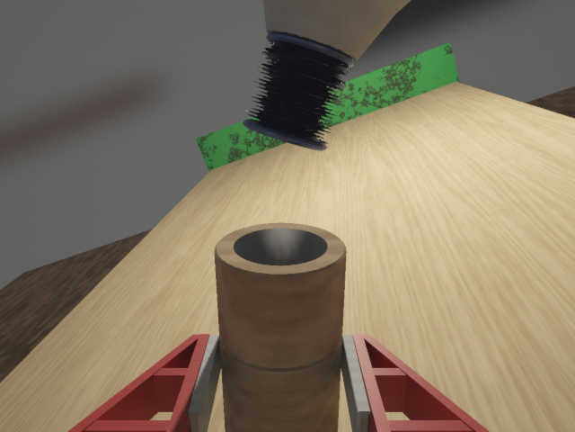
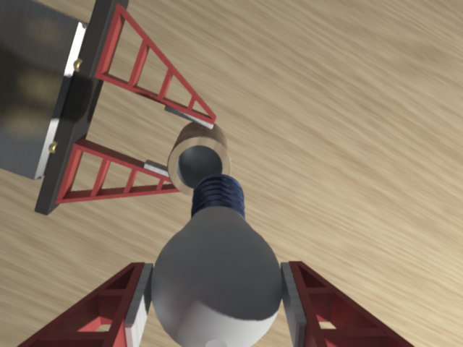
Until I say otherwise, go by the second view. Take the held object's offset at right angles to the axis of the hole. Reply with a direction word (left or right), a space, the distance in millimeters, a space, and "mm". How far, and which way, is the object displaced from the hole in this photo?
right 7 mm
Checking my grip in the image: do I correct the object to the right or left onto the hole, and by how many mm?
Left, 7 mm
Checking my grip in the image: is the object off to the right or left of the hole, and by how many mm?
Right, 7 mm
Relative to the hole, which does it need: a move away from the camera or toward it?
toward
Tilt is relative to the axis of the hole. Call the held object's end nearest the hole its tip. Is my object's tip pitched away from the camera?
No.
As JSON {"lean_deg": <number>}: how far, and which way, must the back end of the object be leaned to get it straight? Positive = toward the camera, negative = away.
{"lean_deg": 18}
